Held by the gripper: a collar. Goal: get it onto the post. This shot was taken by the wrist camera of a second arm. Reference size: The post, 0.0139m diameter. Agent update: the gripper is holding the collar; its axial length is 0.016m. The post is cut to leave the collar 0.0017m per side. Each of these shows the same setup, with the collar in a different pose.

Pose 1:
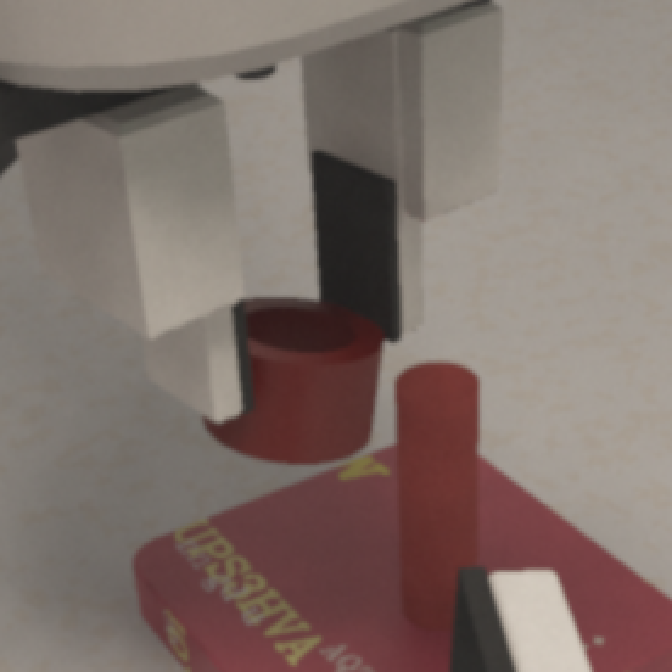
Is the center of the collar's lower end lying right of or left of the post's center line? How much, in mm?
Left, 23.7 mm
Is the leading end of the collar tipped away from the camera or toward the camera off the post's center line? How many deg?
Toward, 7 deg
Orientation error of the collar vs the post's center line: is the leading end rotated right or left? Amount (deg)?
Left, 9 deg
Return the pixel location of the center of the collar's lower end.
(287, 426)
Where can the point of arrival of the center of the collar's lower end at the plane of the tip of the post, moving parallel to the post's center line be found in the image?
(289, 456)
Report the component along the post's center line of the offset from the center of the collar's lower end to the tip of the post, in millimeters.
5.5 mm

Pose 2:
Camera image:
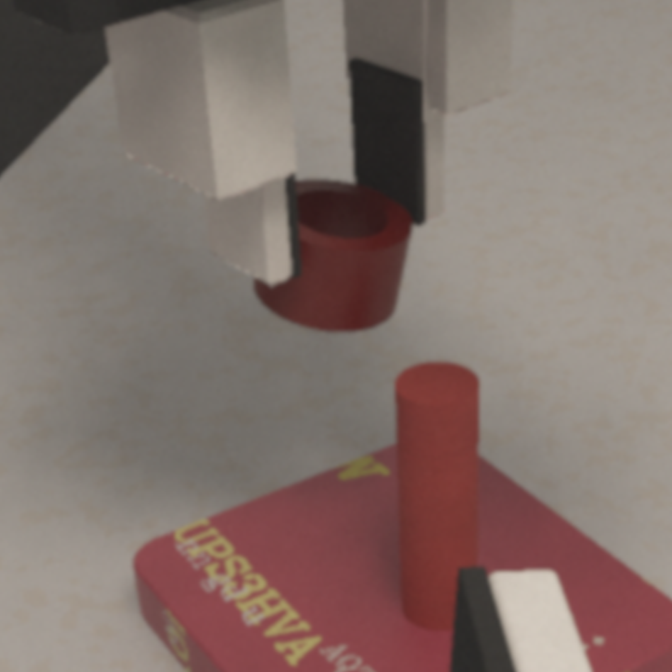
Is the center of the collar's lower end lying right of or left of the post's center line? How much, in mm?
Left, 18.4 mm
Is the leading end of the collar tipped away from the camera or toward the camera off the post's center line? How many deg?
Away, 2 deg
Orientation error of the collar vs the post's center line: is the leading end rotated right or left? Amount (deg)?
Left, 12 deg
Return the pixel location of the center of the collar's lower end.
(325, 294)
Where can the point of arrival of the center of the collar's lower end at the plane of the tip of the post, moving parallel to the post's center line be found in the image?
(326, 316)
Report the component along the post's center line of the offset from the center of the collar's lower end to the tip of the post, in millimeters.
4.4 mm

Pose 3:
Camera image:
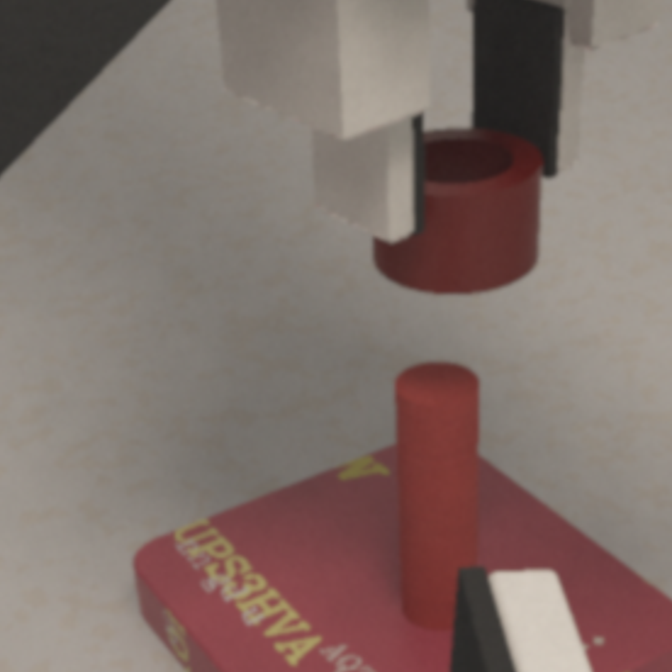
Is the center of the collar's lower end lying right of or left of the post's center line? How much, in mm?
Right, 3.1 mm
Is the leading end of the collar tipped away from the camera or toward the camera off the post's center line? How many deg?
0 deg
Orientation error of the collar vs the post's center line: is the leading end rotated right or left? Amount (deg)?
0 deg
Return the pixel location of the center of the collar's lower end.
(455, 257)
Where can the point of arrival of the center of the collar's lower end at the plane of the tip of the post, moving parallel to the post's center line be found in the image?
(455, 380)
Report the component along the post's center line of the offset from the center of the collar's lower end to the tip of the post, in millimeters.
22.0 mm

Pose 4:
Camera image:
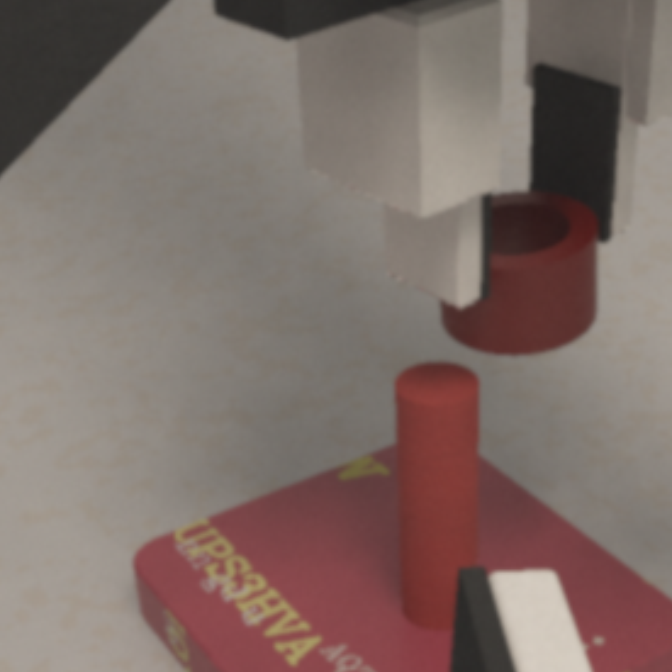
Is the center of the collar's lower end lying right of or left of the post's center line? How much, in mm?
Right, 13.2 mm
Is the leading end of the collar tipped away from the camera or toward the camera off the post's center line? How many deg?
Away, 3 deg
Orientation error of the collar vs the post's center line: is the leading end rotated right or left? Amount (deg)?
Right, 3 deg
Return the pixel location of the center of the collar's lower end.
(518, 314)
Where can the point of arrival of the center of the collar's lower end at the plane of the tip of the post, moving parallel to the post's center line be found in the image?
(517, 356)
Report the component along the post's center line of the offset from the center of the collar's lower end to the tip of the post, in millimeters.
7.8 mm

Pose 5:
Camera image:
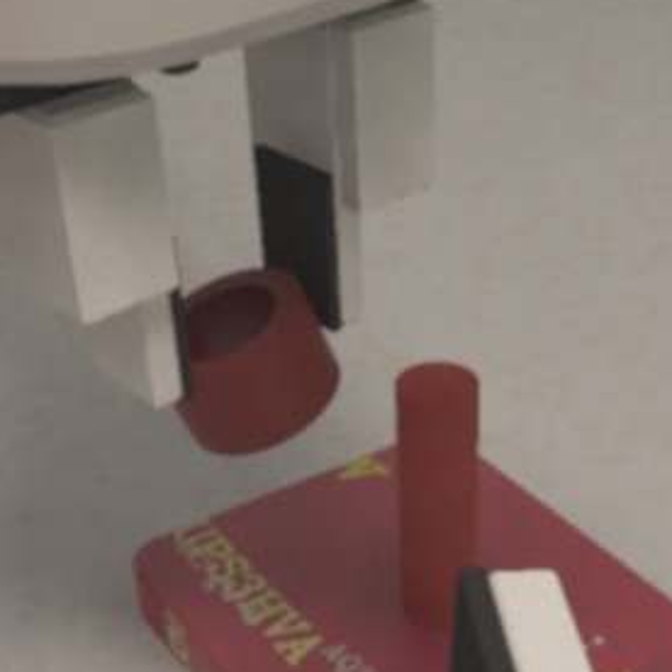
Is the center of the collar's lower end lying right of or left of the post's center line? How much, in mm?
Left, 27.4 mm
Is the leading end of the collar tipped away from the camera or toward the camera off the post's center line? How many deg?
Away, 7 deg
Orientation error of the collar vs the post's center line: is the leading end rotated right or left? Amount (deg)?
Right, 19 deg
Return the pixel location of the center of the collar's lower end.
(265, 399)
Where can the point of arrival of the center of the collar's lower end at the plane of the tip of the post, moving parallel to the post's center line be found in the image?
(268, 425)
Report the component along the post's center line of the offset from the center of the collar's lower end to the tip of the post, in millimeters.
4.9 mm

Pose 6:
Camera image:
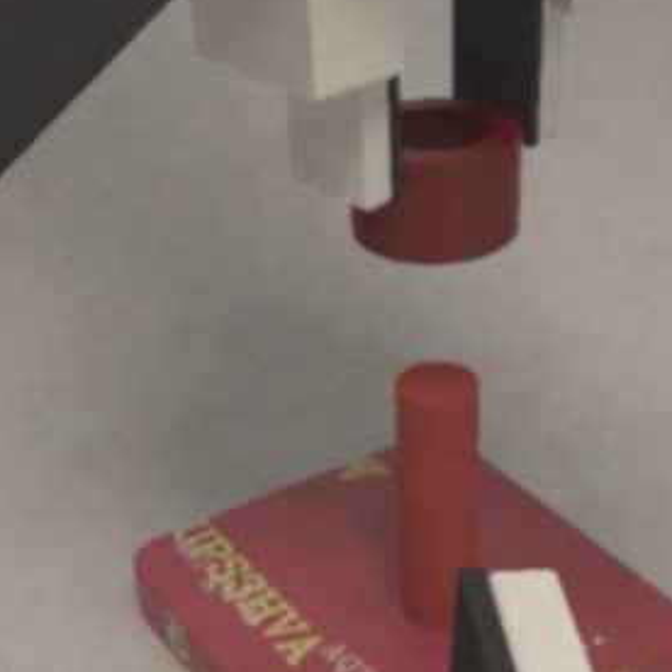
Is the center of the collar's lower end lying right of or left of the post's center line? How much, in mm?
0.0 mm
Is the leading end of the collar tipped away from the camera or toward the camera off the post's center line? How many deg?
0 deg
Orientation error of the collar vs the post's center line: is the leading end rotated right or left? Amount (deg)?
0 deg
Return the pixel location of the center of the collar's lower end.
(435, 228)
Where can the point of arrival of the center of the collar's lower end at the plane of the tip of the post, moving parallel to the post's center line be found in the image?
(436, 382)
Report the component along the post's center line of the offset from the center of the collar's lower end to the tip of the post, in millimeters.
27.2 mm

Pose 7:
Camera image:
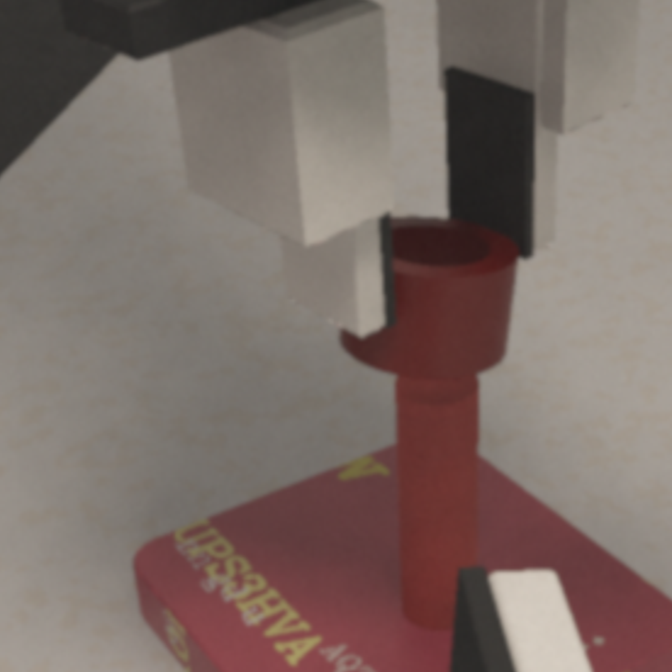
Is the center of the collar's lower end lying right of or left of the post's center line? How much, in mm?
Left, 2.2 mm
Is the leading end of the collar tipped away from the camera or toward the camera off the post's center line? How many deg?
Toward, 6 deg
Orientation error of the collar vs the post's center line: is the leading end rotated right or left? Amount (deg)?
Left, 6 deg
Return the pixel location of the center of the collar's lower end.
(422, 344)
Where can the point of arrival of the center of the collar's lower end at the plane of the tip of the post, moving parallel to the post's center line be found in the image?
(423, 419)
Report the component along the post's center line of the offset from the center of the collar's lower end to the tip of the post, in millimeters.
13.5 mm

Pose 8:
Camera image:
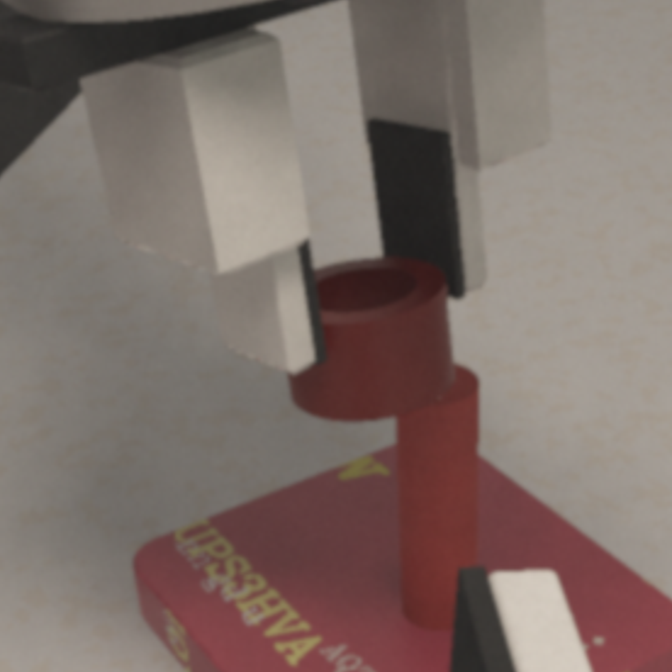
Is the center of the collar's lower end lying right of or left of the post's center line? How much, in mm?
Left, 10.2 mm
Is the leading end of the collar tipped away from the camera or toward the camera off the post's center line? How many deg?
Toward, 6 deg
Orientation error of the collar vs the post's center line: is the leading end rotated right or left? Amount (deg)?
Right, 5 deg
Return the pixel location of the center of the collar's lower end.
(372, 384)
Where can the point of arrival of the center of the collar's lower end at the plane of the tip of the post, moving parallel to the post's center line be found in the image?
(374, 425)
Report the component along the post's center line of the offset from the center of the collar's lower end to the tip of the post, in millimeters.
7.4 mm
